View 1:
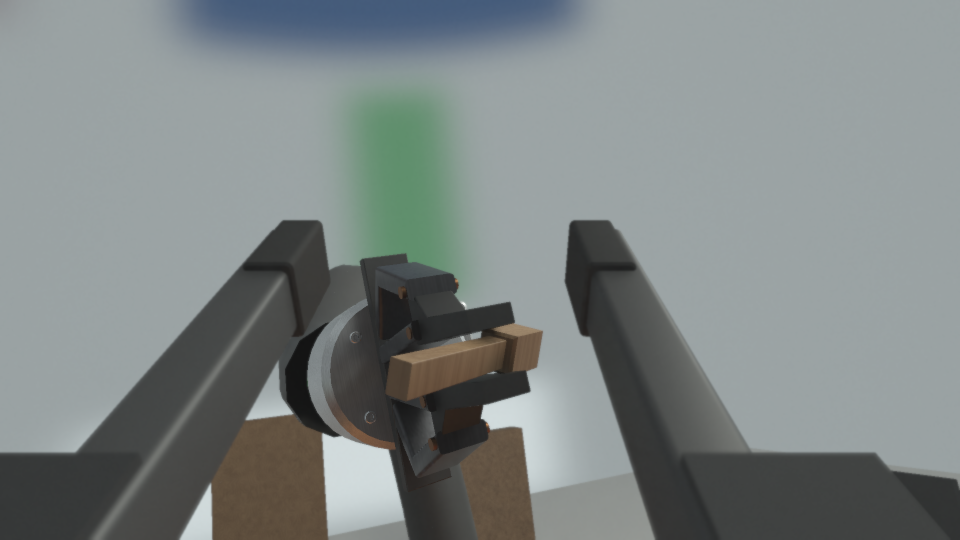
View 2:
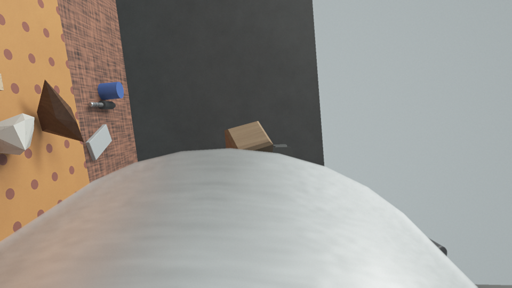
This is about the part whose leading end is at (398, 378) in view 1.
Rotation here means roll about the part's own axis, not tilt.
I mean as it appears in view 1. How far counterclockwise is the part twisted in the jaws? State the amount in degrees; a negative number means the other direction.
-24
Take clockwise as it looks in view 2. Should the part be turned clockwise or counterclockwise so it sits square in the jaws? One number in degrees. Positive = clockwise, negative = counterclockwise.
24
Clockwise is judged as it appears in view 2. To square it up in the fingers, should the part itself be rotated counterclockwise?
no
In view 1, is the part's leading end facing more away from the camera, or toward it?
toward
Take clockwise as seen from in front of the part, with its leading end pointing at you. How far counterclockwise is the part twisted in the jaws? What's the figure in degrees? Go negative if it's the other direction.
-24
